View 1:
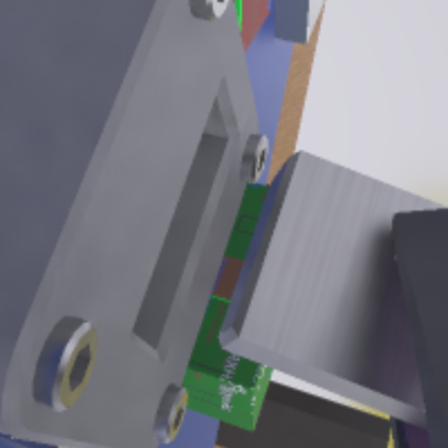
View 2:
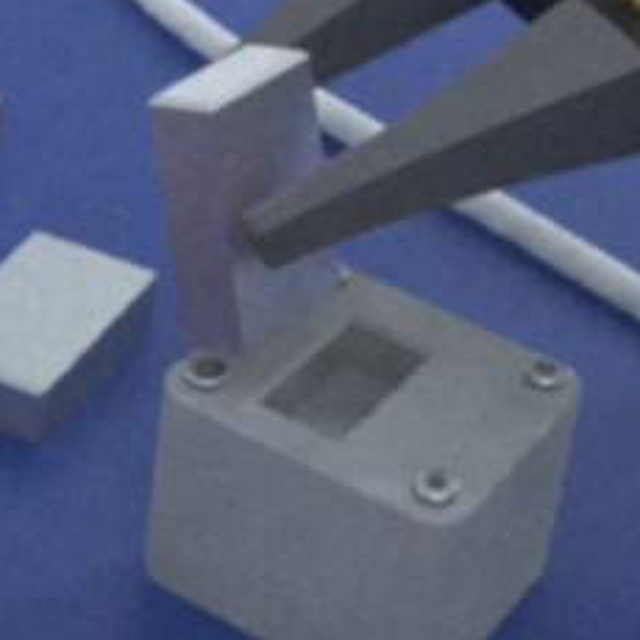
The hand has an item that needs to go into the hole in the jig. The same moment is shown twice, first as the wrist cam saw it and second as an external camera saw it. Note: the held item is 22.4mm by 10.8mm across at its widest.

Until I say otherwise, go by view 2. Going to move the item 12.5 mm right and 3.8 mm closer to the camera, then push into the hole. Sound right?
No. Swing the item's tail end 14° right and 10° closer to the camera, pivoting on its tip. Roll it 2° counterclockwise, as seen from its tail end. Then make that move, and push it straight in.
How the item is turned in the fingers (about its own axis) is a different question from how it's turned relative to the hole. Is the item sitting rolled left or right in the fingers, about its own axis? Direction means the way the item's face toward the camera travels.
Right
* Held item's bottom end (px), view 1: [253, 246]
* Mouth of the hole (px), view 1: [193, 222]
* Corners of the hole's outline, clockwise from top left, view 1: [222, 86], [237, 140], [165, 353], [135, 329]
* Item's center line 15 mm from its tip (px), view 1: [375, 294]
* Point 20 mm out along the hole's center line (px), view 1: [392, 278]
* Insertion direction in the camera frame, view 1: [-0.93, -0.23, 0.29]
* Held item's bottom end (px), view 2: [263, 321]
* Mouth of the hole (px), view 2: [346, 374]
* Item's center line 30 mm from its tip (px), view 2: [236, 122]
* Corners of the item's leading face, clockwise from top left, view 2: [193, 347], [280, 286], [330, 295], [244, 358]
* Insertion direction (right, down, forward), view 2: [-0.14, 0.89, 0.44]
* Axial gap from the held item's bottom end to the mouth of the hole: 4.4 mm
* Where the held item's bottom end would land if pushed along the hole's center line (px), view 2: [260, 346]
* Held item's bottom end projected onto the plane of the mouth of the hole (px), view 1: [217, 236]
